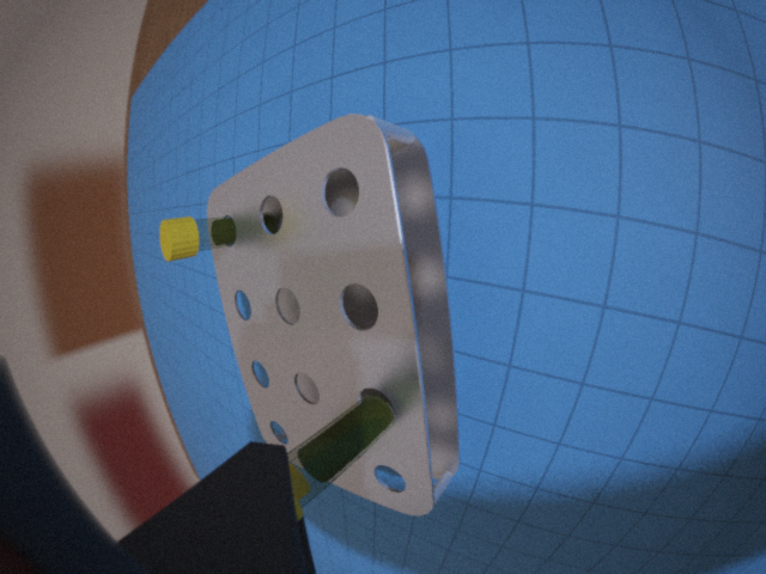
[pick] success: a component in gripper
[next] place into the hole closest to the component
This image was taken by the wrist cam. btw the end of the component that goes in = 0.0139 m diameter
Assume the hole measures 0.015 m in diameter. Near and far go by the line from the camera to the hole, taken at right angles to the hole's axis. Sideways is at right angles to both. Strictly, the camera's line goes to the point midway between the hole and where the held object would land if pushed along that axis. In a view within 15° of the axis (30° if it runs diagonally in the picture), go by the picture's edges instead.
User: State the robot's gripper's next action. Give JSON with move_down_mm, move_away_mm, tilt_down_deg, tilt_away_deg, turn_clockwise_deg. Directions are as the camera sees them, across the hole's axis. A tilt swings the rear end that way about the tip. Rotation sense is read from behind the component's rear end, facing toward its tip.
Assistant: {"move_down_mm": -1.8, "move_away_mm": 1.3, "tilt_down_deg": 0, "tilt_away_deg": 0, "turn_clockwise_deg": 0}
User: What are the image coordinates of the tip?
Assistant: (378, 411)
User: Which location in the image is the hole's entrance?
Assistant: (375, 407)
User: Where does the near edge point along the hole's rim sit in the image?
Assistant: (387, 397)
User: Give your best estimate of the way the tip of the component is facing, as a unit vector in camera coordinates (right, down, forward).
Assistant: [0.58, -0.23, 0.79]
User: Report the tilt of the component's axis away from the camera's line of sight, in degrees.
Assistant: 50°
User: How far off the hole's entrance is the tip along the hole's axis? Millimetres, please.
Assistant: 1.6 mm
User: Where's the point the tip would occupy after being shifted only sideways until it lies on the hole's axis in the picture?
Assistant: (373, 409)
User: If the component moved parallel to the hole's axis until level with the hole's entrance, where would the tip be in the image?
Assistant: (381, 409)
